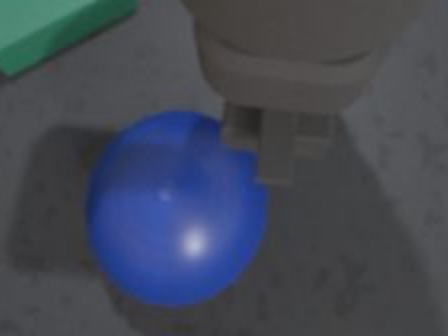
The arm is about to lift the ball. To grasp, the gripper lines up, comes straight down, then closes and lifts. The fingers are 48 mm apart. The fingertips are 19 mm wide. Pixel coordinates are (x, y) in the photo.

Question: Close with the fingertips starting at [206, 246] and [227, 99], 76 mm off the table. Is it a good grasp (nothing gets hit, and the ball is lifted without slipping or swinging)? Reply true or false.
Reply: false
